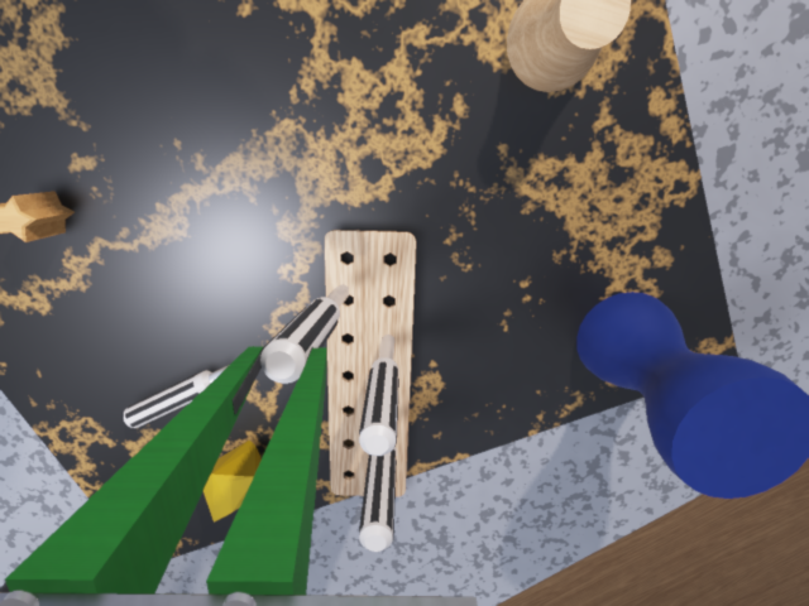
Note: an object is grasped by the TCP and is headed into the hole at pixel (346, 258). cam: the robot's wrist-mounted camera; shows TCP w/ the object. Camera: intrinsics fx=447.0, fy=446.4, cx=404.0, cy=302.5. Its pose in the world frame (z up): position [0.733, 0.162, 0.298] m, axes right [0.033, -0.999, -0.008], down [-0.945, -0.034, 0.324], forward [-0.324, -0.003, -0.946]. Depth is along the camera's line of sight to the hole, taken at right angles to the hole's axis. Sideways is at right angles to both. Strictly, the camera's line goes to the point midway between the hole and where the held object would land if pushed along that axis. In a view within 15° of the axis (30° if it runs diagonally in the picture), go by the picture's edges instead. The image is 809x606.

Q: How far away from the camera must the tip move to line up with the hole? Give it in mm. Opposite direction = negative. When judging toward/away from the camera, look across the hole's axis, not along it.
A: -16.2

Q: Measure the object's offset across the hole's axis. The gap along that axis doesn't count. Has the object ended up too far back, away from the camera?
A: Yes

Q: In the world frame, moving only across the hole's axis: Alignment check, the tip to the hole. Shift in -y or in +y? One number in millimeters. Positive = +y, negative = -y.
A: -0.8

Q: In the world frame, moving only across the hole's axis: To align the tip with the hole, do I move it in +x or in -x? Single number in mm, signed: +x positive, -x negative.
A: +17.7

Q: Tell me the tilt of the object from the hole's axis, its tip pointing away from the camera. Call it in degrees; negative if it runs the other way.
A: +3.6

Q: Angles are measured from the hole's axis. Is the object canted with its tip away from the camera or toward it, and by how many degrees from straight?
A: Tip away from the camera, 3.6°

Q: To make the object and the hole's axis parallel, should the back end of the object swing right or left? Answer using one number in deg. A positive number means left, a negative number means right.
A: -4.2

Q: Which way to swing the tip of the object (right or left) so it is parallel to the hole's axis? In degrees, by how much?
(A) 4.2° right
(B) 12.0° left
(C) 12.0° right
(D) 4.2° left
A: D

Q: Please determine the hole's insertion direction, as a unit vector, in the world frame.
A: [0.00, 0.00, -1.00]

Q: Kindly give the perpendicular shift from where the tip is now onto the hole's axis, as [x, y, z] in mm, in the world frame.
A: [17.7, -0.8, 0.0]

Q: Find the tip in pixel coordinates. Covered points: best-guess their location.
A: (342, 290)

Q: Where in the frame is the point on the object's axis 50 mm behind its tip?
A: (326, 310)

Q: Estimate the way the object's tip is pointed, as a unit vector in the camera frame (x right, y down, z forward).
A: [0.04, -0.24, 0.97]

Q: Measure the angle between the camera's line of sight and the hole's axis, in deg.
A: 15.3°

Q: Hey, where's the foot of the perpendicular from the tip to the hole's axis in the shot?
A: (343, 264)

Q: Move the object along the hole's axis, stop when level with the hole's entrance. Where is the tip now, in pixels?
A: (345, 283)
